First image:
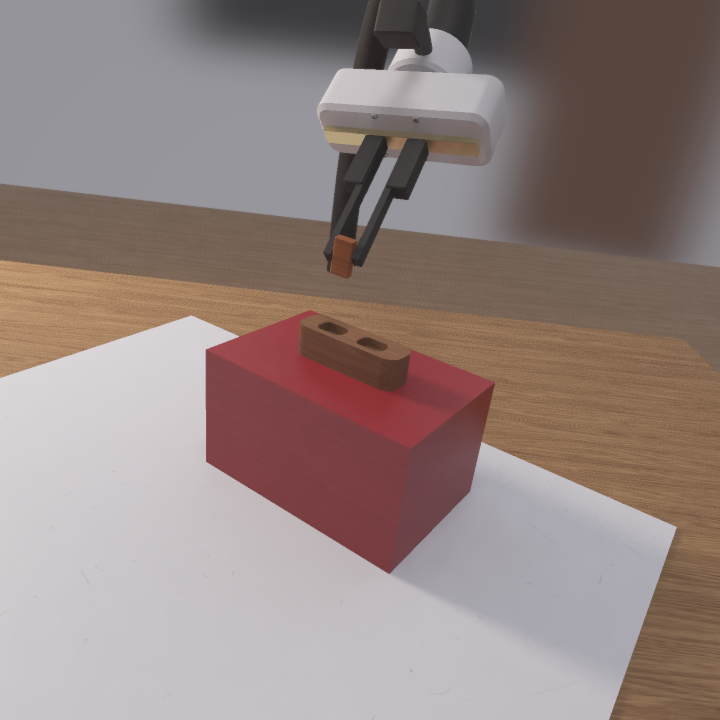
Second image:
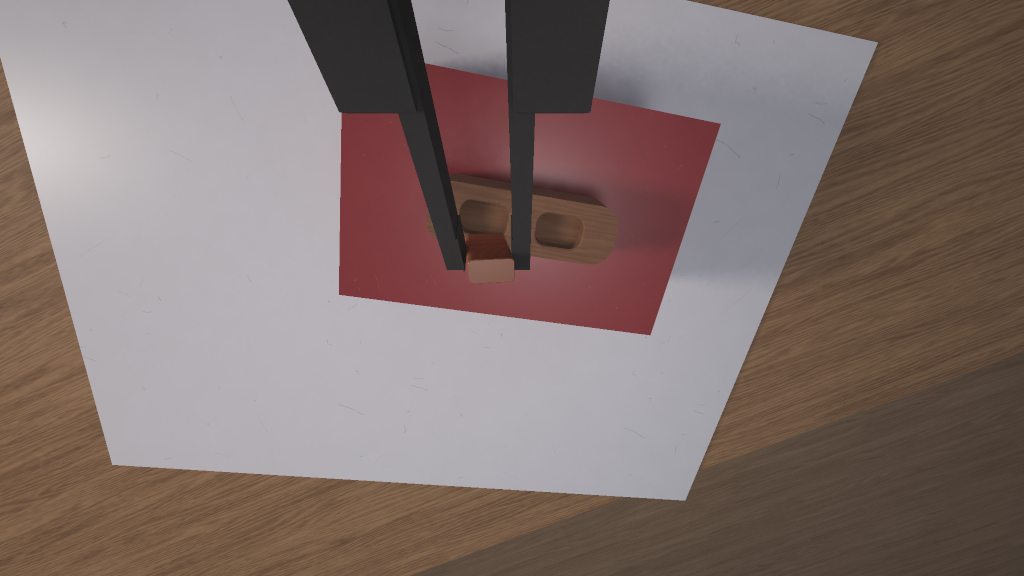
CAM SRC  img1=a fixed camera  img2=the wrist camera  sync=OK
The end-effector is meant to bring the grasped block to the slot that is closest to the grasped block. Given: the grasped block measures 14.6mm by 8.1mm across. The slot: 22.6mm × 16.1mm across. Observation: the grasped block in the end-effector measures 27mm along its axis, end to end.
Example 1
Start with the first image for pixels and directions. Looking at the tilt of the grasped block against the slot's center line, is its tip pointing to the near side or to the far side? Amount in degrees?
Far side, 4 degrees
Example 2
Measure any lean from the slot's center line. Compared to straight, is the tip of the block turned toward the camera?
No
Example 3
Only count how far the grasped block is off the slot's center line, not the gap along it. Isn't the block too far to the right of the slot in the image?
Yes
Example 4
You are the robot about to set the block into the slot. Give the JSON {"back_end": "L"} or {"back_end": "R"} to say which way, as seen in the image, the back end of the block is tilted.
{"back_end": "R"}
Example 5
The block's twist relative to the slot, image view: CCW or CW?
CCW
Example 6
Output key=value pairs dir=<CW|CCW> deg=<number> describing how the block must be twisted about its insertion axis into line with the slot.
dir=CW deg=10
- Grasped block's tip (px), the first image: [340, 274]
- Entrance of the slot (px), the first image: [333, 328]
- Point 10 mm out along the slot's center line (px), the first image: [334, 315]
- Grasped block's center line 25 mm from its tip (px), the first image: [345, 241]
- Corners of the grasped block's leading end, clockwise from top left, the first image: [328, 272], [334, 269], [351, 276], [346, 279]
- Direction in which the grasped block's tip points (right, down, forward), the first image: [-0.17, 0.85, 0.50]
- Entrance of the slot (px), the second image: [484, 219]
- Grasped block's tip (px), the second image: [485, 243]
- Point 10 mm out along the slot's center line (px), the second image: [484, 224]
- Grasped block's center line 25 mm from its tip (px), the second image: [491, 268]
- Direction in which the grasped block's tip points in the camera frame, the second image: [-0.15, -0.42, 0.90]
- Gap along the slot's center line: 42 mm
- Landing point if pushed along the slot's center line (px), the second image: [486, 217]
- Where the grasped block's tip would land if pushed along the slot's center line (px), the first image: [335, 328]
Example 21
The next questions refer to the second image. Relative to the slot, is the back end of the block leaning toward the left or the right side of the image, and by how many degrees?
Toward the right side, 5 degrees
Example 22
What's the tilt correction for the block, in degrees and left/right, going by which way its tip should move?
5° right
